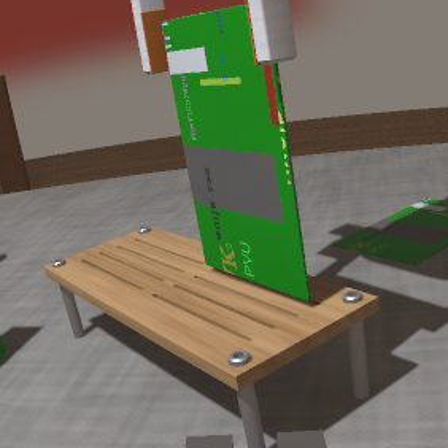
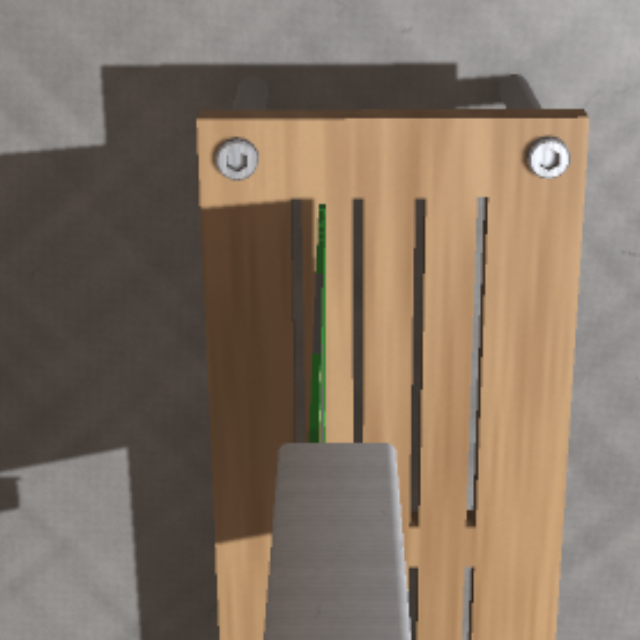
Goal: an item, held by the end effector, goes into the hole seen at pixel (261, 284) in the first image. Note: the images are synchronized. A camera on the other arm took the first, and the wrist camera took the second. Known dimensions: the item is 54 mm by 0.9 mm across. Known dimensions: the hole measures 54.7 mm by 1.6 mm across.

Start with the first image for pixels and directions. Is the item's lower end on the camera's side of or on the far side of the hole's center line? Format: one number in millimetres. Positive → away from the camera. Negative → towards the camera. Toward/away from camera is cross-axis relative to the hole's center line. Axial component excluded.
-2.5

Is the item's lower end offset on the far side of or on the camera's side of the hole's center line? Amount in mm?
2.5 mm to the camera's side

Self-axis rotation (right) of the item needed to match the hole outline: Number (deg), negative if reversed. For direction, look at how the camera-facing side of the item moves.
0

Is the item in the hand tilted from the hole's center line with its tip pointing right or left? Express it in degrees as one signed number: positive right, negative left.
0
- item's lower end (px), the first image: (253,281)
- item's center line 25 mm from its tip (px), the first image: (240,208)
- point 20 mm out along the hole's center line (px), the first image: (252,227)
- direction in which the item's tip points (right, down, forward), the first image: [0.14, 0.91, 0.39]
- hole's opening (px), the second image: (299,371)
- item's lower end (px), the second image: (322,377)
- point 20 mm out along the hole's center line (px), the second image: (294,445)
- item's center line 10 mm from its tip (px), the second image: (321,412)
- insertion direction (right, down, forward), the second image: [0.00, -0.33, 0.95]
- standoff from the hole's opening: 2.7 mm
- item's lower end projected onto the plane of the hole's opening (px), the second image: (323,368)
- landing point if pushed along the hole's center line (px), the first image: (254,288)
